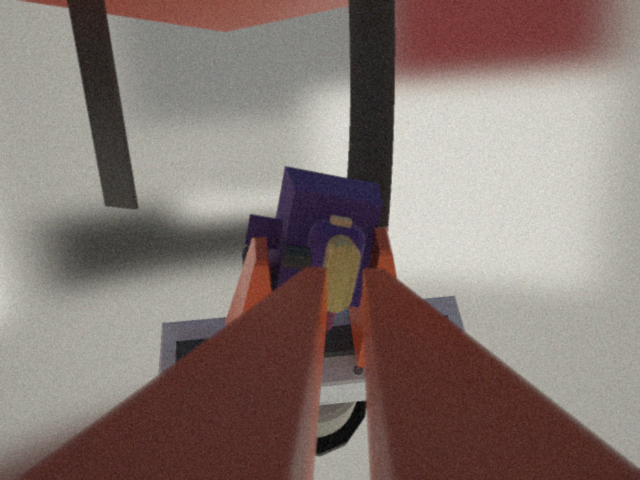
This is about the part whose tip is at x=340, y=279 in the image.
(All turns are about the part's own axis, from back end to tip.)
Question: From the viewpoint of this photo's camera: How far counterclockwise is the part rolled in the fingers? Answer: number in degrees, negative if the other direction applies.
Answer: -15
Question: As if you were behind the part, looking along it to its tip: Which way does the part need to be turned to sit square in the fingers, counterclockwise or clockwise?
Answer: Clockwise
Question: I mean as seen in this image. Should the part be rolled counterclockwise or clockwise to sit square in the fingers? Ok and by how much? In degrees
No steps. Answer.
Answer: Counterclockwise, 15 degrees
